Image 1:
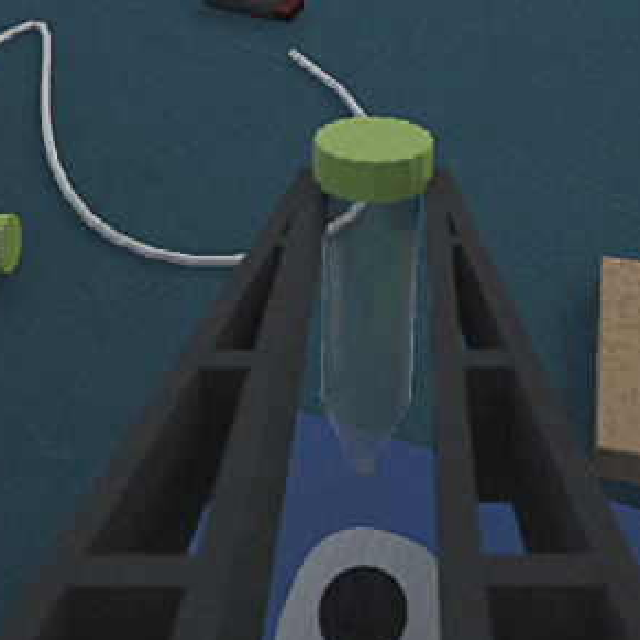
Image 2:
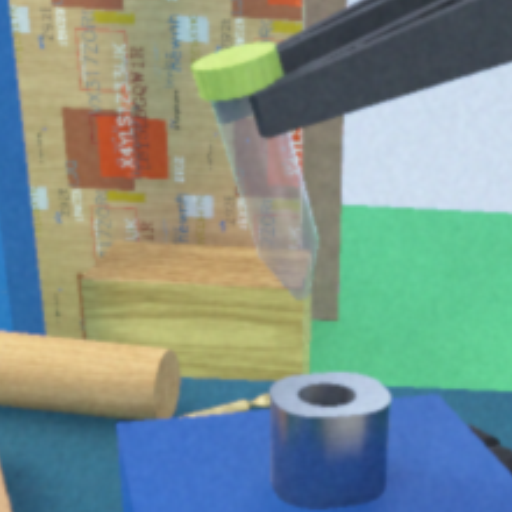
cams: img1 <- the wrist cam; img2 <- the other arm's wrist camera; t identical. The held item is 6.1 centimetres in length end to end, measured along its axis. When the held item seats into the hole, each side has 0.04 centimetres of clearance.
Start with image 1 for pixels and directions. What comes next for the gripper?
Swing the held item's top 4° left and 17° towards the camera, pivoting on its tip. Shift the held item 1.2 mm left and 8.0 mm towards the camera. Then push it straight in.
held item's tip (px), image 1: (363, 466)
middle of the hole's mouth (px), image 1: (363, 611)
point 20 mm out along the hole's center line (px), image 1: (360, 544)
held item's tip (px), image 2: (302, 296)
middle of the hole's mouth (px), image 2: (327, 394)
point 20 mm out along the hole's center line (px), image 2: (328, 326)
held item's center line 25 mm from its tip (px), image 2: (276, 206)
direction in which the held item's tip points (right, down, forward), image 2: [0.20, 0.81, 0.55]
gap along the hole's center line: 29.5 mm
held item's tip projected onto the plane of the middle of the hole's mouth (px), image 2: (301, 399)
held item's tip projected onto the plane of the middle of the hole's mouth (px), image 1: (367, 566)
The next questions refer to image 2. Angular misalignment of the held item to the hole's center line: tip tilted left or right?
right
